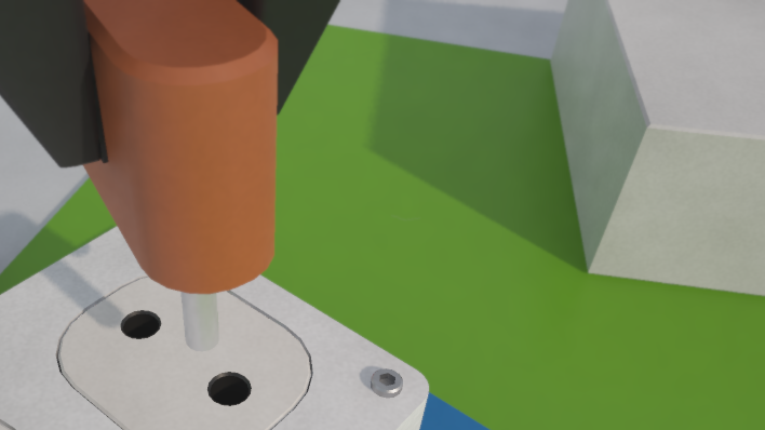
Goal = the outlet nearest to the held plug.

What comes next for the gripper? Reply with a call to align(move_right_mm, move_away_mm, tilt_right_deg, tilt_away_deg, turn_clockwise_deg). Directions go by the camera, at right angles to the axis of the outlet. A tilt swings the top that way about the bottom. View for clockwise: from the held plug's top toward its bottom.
align(0.3, 0.2, 0, -1, -22)
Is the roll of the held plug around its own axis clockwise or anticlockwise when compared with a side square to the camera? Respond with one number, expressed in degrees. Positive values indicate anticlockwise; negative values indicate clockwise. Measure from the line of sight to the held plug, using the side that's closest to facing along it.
17.3
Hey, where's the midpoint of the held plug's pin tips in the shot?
(175, 296)
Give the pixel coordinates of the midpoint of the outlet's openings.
(183, 355)
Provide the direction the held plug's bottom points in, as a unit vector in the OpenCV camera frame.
[0.00, 0.74, 0.68]
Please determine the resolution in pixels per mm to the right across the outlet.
6.7
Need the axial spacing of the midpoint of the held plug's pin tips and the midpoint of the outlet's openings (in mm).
12.1
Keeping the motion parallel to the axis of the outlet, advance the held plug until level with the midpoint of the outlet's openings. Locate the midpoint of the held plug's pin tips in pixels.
(181, 356)
